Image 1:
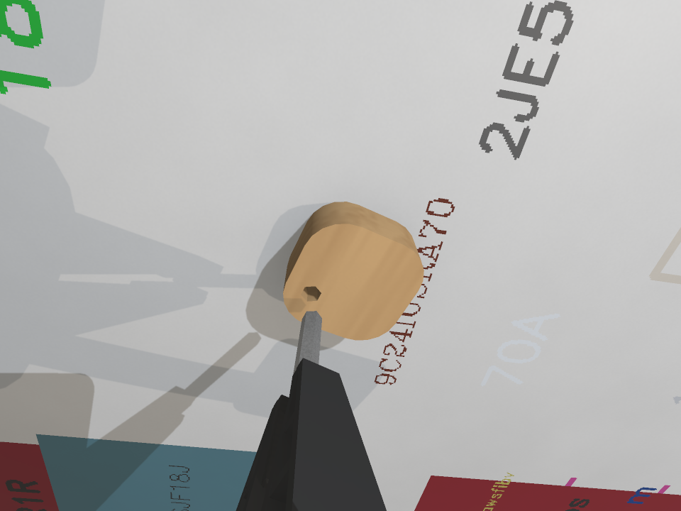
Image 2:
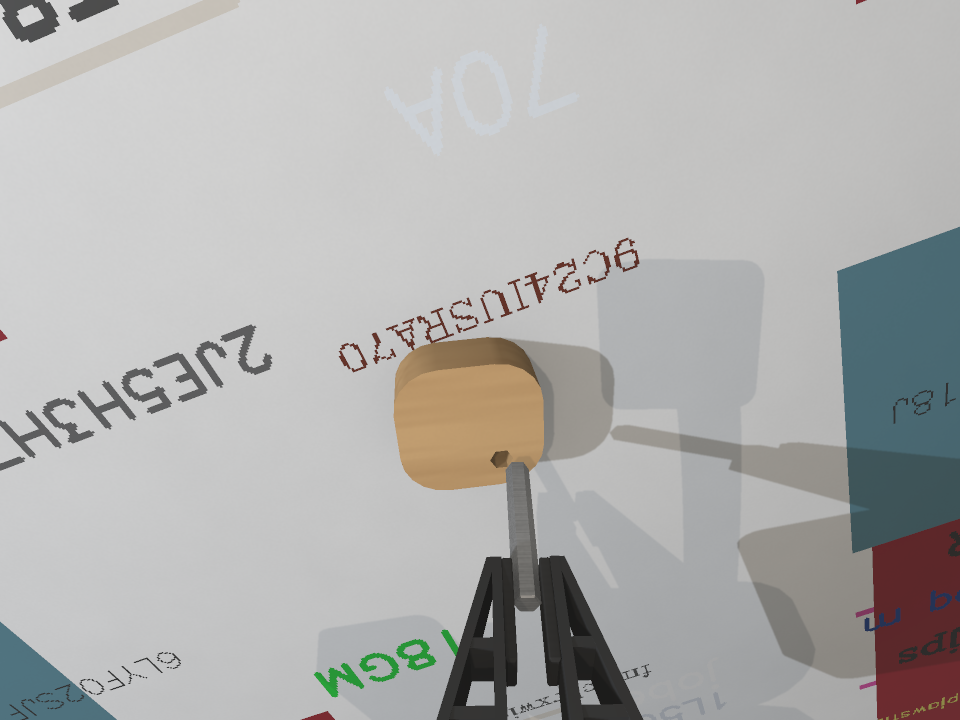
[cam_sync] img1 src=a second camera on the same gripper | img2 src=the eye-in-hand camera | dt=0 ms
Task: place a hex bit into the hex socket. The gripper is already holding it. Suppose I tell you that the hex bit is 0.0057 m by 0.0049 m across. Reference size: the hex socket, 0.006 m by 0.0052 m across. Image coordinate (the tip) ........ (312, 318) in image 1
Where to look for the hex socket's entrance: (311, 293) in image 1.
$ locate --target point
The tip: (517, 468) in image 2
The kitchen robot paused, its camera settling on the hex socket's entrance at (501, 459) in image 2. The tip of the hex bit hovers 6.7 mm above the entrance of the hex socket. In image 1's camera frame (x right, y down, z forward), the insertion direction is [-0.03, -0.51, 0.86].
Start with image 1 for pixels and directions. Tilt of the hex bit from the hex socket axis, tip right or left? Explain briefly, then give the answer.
Tip at (312, 318)
10 mm back along its center line: (309, 338)
If it were straight, that would be at (310, 342)
The difference has a component of 1.4 px left
At about 3.86 px/mm, that's 1.4 / 3.86 = 0.4 mm
Its rear end leans asin(0.4 / 10) = 2° that way, so its tip points right
Answer: right
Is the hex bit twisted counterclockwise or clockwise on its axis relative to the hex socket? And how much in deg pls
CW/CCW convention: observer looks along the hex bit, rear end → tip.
clockwise, 2°
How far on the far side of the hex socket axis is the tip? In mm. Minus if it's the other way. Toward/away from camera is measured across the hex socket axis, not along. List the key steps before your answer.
Image 1: tip at (312, 318), hex socket at (311, 293)
Image 2: tip at (517, 468), hex socket at (501, 459)
Let g be the gap along the axis, d the offset away from image 1's camera, and s the offset to the right in image 1
s ≈ 0.7 mm
In image 1 it looks 6.7 mm out along the axis: 0.59 g + 0.81 d = 6.7
In image 2 it looks 3.0 mm out along the axis: 0.62 g - 0.19 d - 0.76 s = 3.0
Solving: g = 6.7 mm, d = 3.4 mm
Answer: 3.4
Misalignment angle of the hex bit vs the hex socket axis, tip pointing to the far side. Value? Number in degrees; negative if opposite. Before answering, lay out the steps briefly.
If it were straight, the hex bit would be seen about 39° from end-on
It's seen about 32° from end-on
Its rear end leans 39 - 32 = 7° to the near side, so its tip points to the far side
Answer: 7
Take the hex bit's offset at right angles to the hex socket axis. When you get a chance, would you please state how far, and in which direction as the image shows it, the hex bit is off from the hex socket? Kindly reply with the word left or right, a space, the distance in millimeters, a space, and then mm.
right 0.7 mm
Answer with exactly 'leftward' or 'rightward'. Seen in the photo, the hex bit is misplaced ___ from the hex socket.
rightward
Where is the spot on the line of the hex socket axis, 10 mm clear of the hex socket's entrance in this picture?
(309, 315)
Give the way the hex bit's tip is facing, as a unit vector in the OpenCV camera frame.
[0.00, -0.39, 0.92]
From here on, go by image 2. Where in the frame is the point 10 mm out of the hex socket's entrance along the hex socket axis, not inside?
(507, 484)
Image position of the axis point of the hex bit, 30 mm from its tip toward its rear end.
(525, 572)
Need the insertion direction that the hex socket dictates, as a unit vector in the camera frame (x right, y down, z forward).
[-0.10, -0.47, 0.88]
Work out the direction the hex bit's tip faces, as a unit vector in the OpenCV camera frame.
[0.00, -0.55, 0.84]
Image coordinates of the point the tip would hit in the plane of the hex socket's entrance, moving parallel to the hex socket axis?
(512, 452)
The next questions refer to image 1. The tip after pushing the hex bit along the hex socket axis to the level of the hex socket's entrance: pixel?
(312, 303)
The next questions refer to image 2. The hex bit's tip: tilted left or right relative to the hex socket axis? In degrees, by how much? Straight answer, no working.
right, 7°
